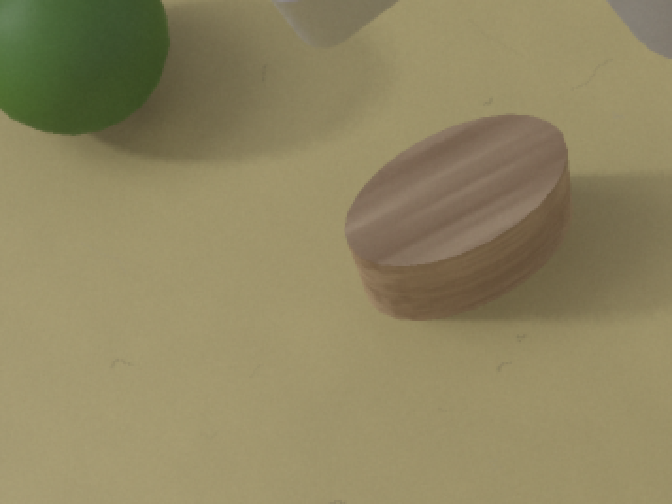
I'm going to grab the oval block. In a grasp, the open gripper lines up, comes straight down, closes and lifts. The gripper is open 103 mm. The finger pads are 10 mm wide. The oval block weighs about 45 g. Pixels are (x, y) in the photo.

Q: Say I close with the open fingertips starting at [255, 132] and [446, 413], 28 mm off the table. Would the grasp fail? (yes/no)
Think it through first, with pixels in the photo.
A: Way in: clear.
The fingers overlap it by 12 mm from their tips.
They meet a corner or a slope.
That's too steep for friction to hold.
Answer: yes
